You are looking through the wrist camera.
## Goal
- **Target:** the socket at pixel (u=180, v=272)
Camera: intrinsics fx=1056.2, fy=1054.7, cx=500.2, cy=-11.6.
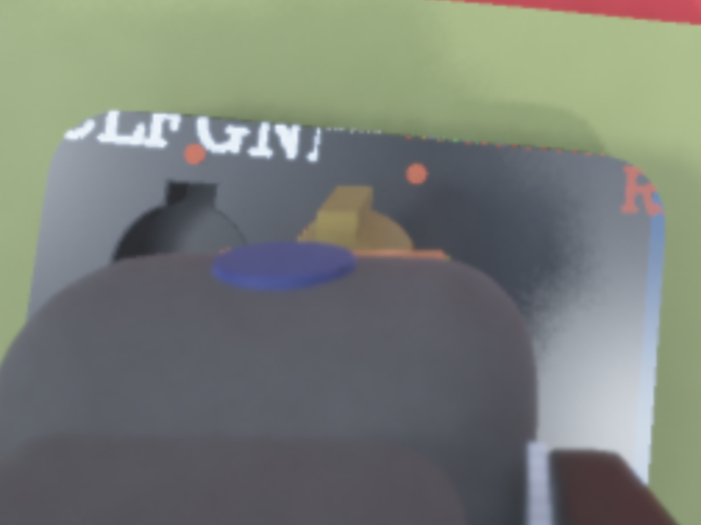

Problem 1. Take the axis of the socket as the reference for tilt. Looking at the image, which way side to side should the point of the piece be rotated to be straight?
Left
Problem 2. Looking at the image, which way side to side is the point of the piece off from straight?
Right
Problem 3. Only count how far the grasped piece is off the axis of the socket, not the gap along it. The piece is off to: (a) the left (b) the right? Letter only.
b
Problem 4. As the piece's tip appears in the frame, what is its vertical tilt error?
Tip tilted up
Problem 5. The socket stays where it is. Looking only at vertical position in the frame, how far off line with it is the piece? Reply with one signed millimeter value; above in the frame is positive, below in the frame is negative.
+1 mm
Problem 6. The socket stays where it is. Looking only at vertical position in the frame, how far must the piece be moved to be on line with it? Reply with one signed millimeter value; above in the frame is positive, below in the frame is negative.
-1 mm
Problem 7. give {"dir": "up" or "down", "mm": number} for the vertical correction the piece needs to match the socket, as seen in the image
{"dir": "down", "mm": 1}
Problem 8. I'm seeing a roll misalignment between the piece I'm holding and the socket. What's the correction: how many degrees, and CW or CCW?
5° CW
